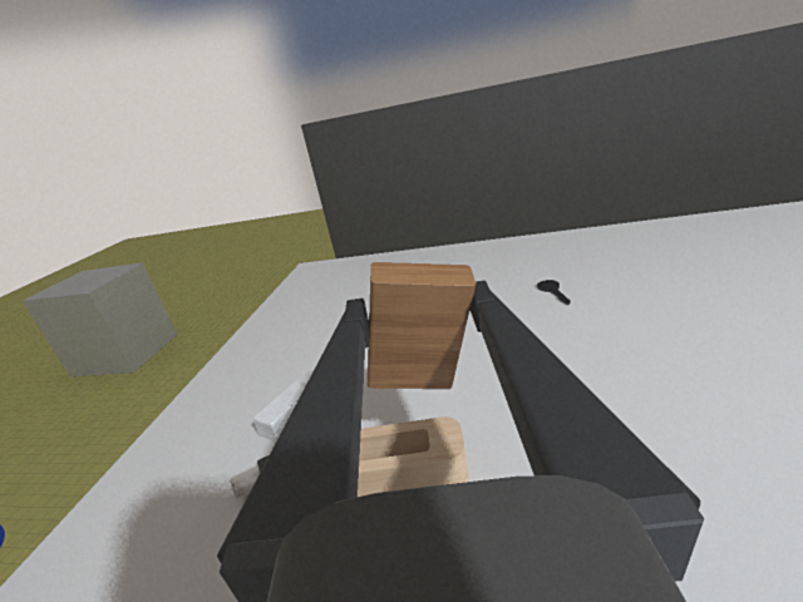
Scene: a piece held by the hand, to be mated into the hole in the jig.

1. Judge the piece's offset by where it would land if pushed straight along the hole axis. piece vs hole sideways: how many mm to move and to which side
17 mm, left

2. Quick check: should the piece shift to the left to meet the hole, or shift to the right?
It should shift to the left.

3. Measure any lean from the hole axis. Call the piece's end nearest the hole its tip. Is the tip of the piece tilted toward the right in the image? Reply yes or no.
no

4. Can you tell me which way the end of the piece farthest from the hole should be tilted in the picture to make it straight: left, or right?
Left

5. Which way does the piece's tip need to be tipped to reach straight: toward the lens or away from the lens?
Toward the lens, by 15°.
